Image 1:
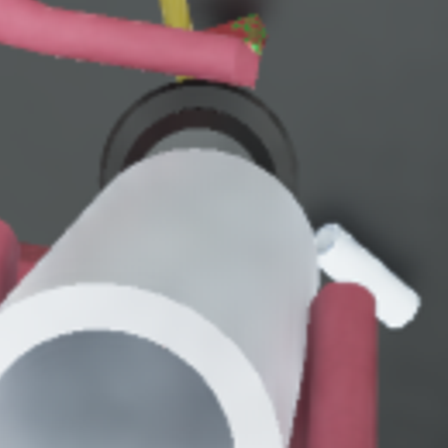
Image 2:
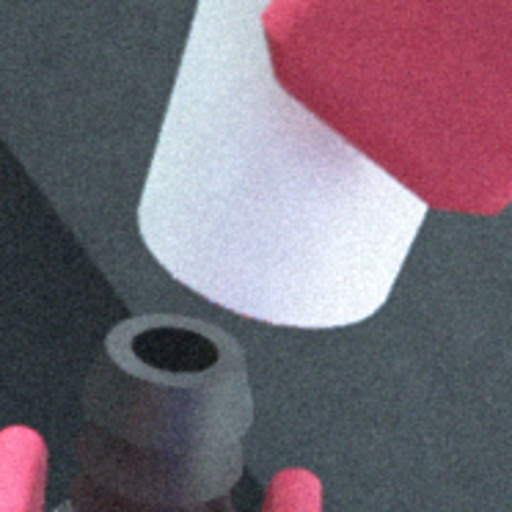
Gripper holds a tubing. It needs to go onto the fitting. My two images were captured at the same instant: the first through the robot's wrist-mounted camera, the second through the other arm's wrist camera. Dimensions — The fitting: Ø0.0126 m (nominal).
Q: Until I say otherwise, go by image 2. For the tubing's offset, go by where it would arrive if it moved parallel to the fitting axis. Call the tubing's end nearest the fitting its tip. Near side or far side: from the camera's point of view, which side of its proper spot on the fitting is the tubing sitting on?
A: Far side
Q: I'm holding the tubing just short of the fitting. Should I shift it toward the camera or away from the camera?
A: I should shift it toward the camera.
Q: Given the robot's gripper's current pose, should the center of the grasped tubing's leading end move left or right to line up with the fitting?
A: Left
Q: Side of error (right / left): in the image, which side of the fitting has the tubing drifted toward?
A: Right
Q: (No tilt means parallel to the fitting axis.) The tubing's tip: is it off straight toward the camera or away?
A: Away, by 5°.
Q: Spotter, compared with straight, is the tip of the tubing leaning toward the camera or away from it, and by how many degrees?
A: Away from the camera, 5°
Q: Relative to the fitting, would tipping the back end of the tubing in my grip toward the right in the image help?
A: No
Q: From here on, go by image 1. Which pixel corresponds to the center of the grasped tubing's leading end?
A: x=196, y=268
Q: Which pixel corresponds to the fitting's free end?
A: x=197, y=193
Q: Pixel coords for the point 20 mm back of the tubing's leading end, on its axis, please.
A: x=158, y=346
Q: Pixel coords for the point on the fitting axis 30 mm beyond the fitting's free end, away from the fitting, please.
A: x=196, y=225
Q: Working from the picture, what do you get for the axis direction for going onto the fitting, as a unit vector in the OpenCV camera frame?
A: [0.06, -0.11, 0.99]
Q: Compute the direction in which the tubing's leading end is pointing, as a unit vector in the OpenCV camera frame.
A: [0.17, -0.24, 0.96]
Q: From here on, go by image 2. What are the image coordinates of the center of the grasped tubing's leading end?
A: x=263, y=248
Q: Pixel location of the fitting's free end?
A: x=175, y=349
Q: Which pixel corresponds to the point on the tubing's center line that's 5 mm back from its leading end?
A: x=287, y=184
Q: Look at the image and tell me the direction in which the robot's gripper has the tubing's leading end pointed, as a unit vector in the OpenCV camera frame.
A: [-0.24, 0.71, 0.66]
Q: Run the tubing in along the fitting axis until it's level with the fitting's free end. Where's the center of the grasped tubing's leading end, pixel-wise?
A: x=243, y=354
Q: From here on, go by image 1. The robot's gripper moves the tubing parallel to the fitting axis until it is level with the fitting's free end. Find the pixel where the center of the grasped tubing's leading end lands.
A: x=197, y=256
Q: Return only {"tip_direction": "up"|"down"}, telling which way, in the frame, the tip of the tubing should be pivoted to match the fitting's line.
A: {"tip_direction": "down"}
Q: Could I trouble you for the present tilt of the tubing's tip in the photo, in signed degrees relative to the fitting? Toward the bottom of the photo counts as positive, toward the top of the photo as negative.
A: -8°
